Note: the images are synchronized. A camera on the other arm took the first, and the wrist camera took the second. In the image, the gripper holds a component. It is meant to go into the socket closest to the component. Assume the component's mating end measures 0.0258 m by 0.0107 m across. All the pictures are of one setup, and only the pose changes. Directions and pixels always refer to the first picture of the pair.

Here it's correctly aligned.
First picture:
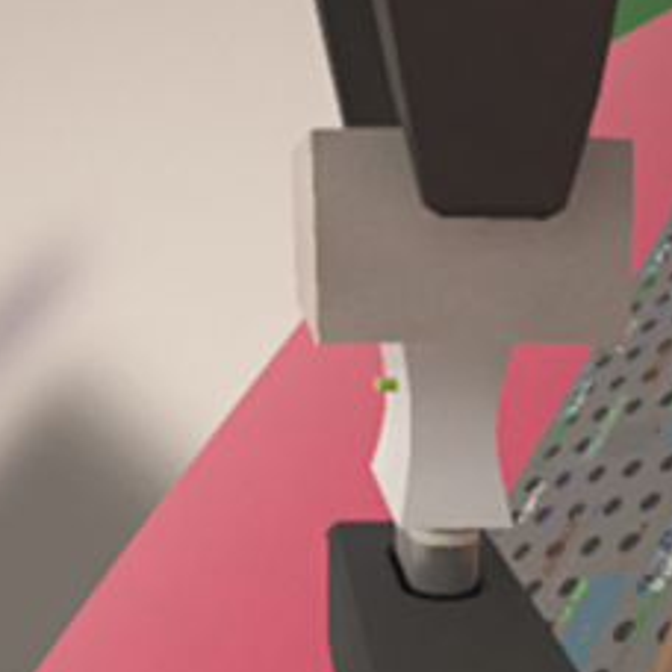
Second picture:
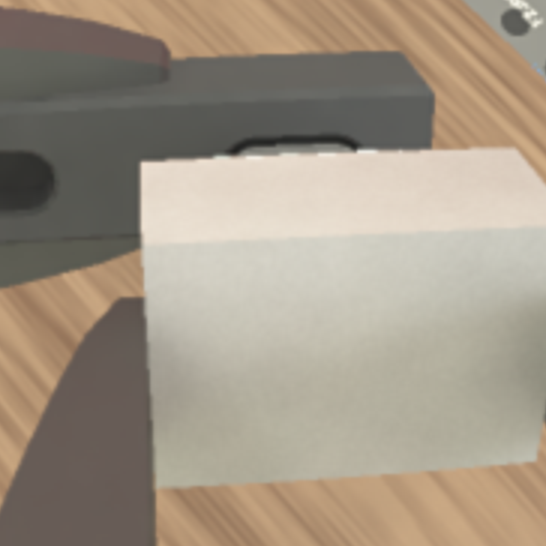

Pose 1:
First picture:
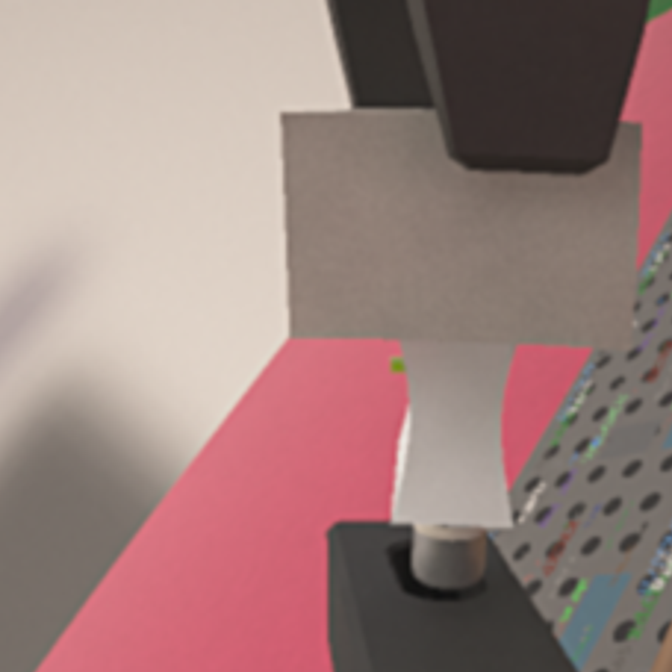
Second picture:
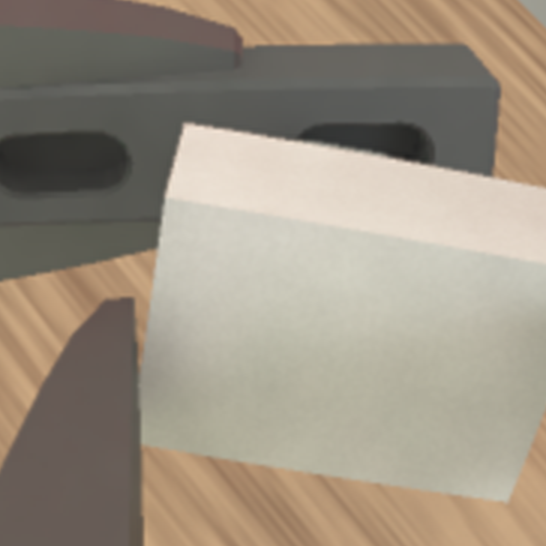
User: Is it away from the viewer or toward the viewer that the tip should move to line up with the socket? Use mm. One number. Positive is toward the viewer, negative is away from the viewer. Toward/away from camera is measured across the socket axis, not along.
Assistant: -5.1
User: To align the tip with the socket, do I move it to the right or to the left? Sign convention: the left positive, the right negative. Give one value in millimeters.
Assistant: +2.1
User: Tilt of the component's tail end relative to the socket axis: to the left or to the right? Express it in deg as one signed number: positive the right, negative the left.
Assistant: +1
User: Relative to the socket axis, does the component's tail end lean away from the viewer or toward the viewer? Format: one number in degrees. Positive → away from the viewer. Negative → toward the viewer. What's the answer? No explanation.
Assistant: -5

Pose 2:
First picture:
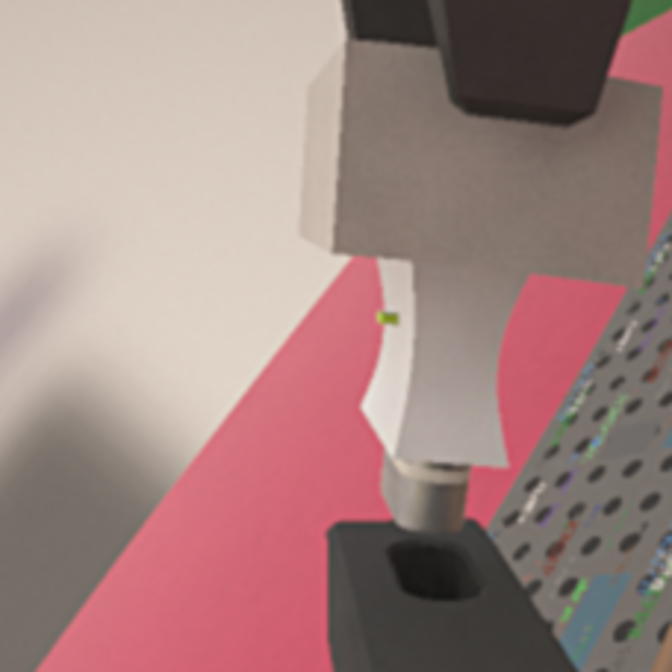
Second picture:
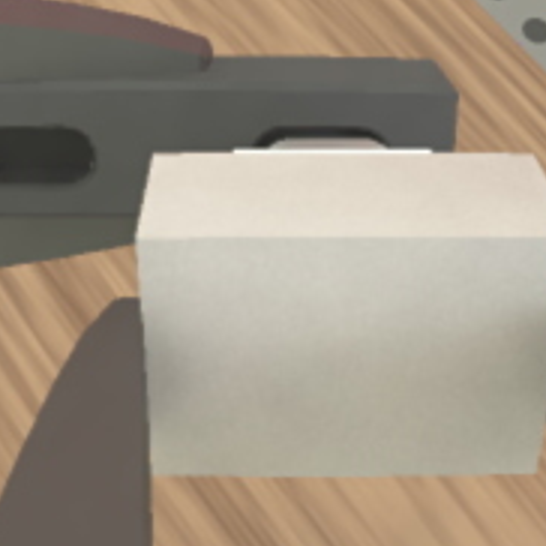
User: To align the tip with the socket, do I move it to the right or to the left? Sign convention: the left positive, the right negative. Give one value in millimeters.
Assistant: -2.6
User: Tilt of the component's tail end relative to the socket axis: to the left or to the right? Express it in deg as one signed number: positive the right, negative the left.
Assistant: +5
